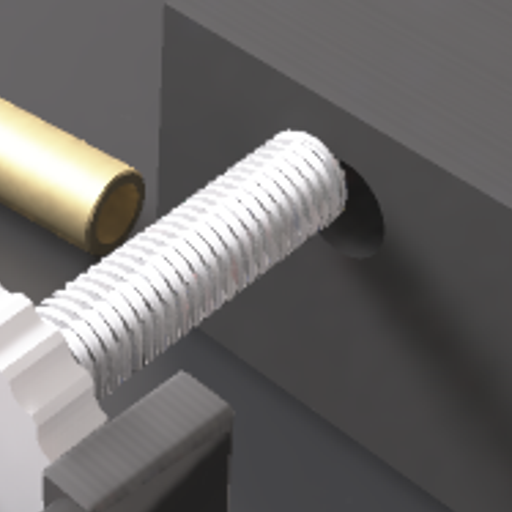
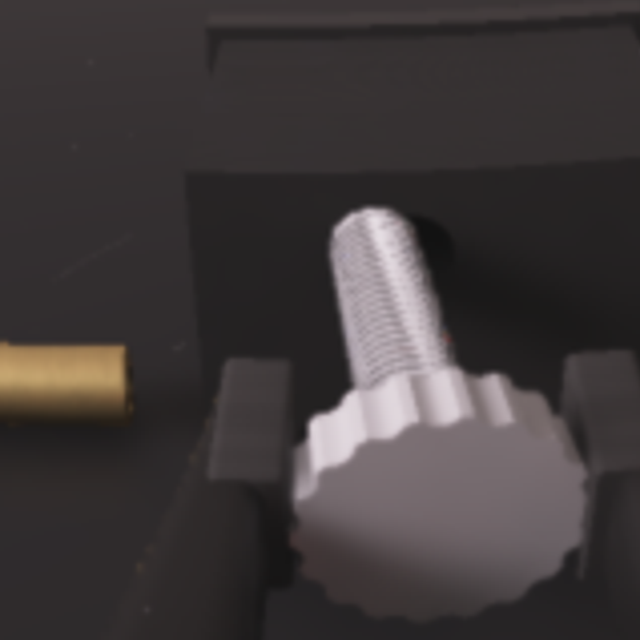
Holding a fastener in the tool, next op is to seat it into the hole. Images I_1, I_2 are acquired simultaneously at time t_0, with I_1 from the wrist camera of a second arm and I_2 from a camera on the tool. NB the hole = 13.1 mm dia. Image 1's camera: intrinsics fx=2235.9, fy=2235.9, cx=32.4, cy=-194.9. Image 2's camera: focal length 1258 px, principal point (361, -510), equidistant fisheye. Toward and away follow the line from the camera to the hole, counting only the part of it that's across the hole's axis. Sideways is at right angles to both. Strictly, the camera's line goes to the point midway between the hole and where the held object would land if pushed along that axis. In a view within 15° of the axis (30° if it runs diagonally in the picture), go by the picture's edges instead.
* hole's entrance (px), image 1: (340, 206)
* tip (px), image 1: (308, 175)
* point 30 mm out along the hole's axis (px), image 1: (157, 325)
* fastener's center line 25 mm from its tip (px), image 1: (174, 274)
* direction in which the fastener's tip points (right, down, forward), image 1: [0.67, -0.33, 0.67]
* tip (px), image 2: (373, 243)
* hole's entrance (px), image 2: (407, 253)
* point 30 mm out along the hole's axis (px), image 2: (415, 381)
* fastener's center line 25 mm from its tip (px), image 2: (396, 339)
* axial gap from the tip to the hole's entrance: 0.7 mm
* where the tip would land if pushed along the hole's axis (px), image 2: (373, 240)
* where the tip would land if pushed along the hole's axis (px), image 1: (312, 172)

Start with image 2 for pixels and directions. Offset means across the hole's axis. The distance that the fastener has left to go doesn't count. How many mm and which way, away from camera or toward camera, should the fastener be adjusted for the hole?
2.4 mm away from the camera.

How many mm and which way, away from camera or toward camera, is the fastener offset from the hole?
2.4 mm toward the camera.

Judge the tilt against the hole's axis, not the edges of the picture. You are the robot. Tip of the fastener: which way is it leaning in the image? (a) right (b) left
b

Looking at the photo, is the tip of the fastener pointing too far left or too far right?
It's pointing too far left.

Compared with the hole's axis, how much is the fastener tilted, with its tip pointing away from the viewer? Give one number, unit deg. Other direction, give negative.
+2

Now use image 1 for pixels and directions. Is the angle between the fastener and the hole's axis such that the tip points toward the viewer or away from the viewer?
away

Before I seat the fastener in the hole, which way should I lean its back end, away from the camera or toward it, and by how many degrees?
Away from the camera, by 5 degrees.

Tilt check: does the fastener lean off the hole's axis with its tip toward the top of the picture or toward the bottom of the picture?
up

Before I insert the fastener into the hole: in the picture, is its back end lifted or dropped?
Dropped
